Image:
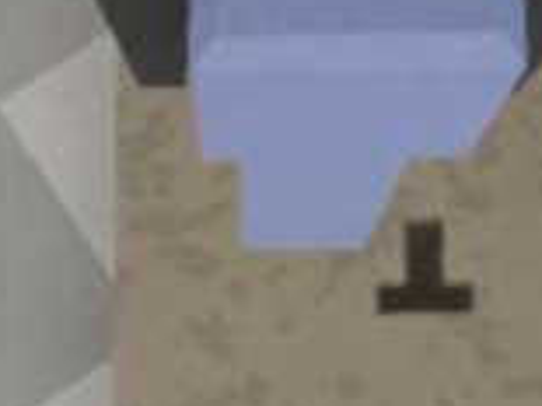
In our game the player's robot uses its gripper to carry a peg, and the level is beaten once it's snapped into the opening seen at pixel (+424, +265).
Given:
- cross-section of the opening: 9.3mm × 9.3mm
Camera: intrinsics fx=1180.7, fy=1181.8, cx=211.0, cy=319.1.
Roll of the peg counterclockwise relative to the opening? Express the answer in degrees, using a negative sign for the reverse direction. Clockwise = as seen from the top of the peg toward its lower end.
0

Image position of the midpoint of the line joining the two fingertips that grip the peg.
(322, 50)

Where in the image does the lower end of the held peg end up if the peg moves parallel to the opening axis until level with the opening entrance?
(289, 251)

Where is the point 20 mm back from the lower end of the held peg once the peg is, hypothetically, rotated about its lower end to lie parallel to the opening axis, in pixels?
(316, 108)

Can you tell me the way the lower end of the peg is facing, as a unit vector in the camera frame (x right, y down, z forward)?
[0.03, 0.14, 0.99]

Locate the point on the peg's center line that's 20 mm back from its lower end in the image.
(316, 108)

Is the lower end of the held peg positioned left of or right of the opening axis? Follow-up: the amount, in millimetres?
12.8 mm left

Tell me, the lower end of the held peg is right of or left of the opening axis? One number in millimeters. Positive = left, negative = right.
12.8

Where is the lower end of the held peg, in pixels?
(300, 191)

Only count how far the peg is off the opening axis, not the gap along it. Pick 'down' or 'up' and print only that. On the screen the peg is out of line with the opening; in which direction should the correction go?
down

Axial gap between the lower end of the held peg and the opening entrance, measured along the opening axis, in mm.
Unclear when looking along the axis: about 21 to 33 mm. A look from the side would settle it.

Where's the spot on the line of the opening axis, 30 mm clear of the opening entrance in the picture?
(490, 186)
